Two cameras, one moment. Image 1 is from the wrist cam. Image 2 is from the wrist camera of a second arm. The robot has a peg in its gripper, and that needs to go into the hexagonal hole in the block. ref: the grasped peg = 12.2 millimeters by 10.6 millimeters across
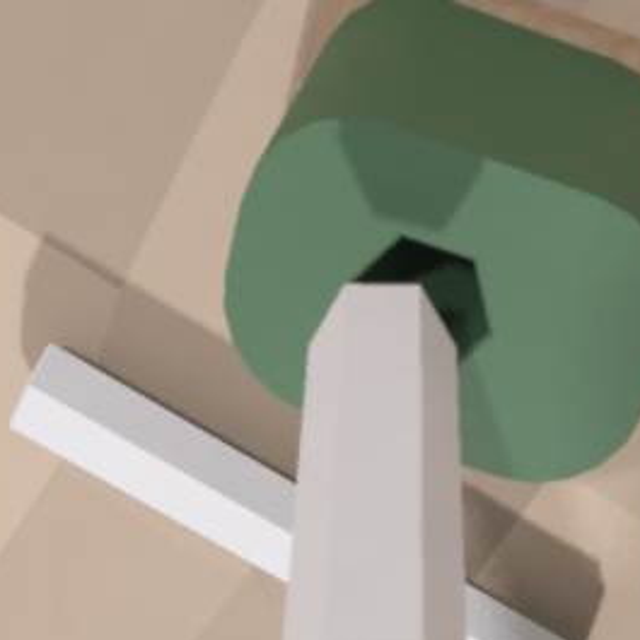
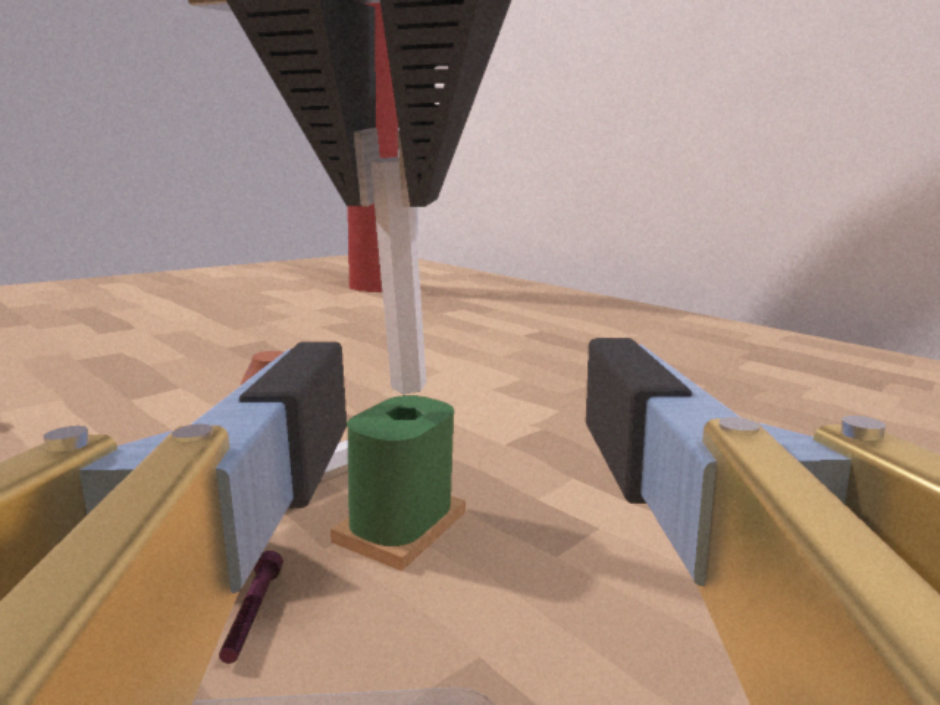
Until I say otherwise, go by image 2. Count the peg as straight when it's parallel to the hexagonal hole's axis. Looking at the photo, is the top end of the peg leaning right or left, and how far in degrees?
Left, 5°
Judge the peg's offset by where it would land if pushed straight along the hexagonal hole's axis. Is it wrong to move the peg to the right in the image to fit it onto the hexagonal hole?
Yes
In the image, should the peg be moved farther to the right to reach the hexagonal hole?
No
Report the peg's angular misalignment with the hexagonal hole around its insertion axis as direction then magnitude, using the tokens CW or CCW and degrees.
CCW 15
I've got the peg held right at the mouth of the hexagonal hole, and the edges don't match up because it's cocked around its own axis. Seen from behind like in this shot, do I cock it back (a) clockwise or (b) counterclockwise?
a
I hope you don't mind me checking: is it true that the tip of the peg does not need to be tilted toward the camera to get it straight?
No
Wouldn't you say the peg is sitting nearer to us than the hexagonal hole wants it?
No
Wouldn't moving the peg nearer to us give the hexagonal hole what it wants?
Yes
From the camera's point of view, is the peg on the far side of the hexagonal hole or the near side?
The far side
